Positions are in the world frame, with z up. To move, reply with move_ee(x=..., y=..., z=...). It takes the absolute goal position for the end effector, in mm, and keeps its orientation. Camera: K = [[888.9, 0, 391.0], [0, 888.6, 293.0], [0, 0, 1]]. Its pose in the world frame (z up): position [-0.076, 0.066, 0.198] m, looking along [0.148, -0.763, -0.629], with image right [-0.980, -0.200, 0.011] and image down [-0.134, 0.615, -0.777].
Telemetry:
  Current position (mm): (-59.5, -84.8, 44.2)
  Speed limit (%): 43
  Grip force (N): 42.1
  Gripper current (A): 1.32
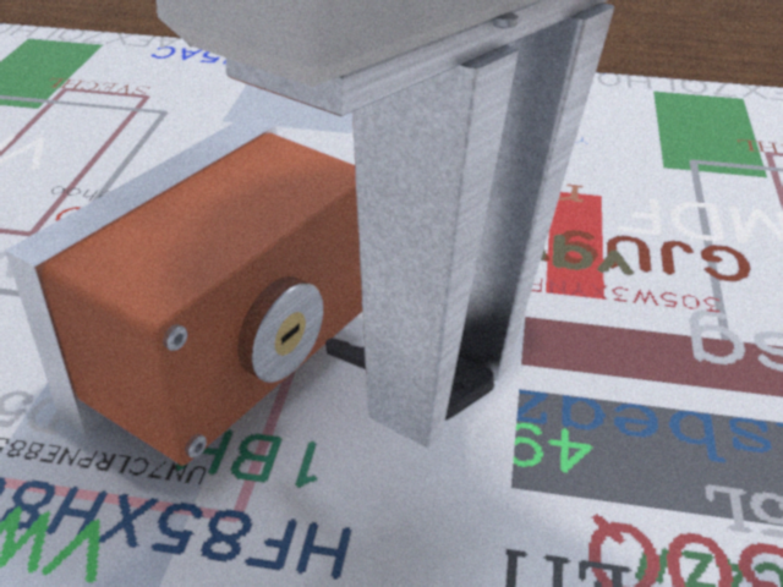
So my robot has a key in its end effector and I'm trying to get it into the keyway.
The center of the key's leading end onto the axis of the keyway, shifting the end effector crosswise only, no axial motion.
move_ee(x=-58.6, y=-82.7, z=42.9)
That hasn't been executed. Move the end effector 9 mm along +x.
move_ee(x=-50.5, y=-84.8, z=44.2)
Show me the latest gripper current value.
1.32 A
